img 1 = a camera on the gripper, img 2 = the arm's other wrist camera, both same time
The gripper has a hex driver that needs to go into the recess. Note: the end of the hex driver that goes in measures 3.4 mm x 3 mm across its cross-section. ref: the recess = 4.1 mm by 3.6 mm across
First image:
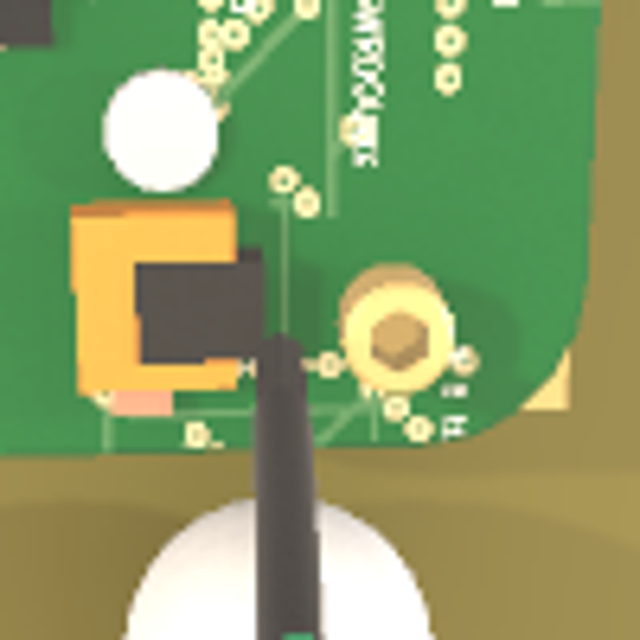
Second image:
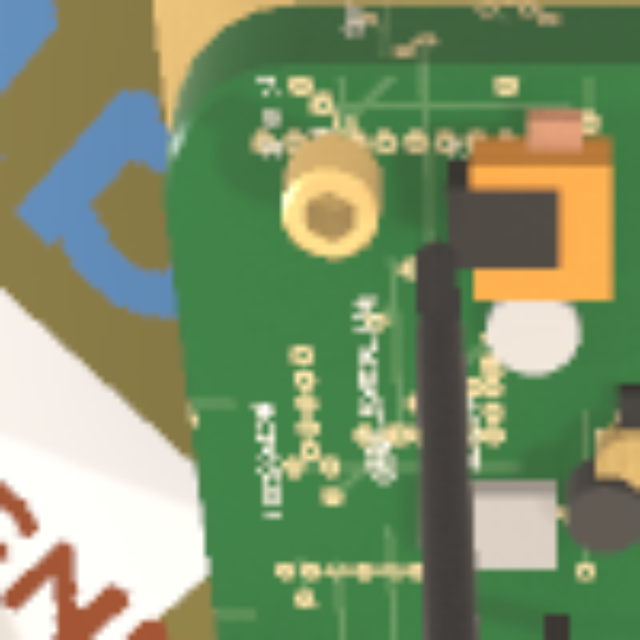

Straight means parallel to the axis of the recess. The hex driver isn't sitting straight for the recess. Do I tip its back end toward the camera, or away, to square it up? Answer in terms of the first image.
Toward
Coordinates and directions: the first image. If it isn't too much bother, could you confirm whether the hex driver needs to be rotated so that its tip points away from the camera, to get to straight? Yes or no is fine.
Yes
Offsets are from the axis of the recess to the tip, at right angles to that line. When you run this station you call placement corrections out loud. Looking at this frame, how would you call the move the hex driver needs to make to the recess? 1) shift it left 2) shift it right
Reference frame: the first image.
2
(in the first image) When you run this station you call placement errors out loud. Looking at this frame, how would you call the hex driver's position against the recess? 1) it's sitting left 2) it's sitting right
1
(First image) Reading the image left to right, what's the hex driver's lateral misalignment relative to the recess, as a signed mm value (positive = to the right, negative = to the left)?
-7.4 mm
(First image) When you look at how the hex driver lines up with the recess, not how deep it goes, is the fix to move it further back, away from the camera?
Yes
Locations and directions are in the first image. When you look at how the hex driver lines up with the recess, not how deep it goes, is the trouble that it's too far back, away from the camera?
No
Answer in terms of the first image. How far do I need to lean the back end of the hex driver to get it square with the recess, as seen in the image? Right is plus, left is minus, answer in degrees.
4.0°
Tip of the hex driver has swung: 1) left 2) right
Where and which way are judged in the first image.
2
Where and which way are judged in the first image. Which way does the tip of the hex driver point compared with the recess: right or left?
Right
